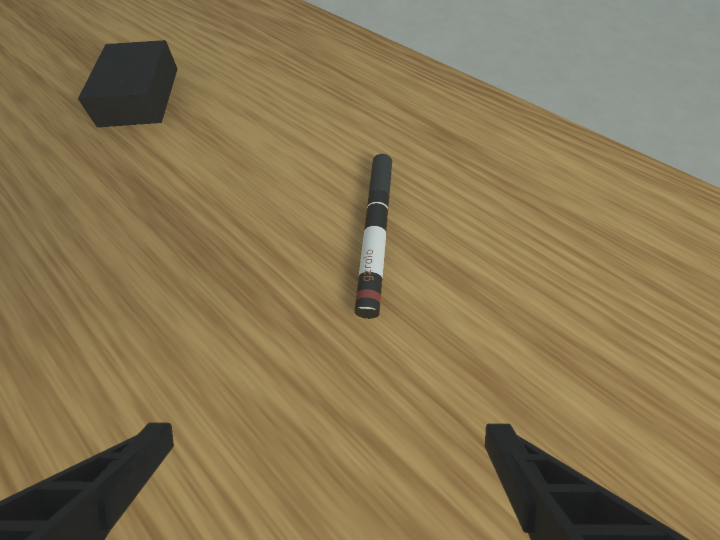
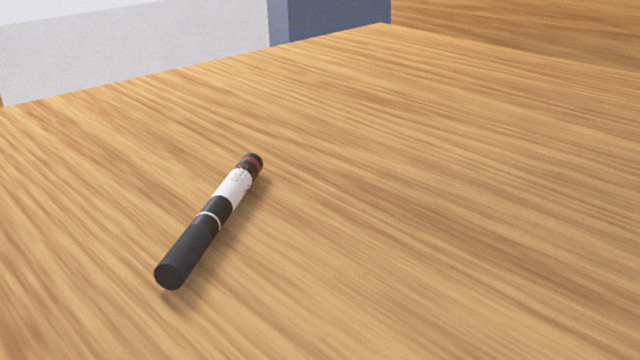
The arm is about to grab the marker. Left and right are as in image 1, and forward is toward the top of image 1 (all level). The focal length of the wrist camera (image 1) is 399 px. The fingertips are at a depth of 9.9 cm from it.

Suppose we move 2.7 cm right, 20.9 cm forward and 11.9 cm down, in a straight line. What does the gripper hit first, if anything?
Nothing
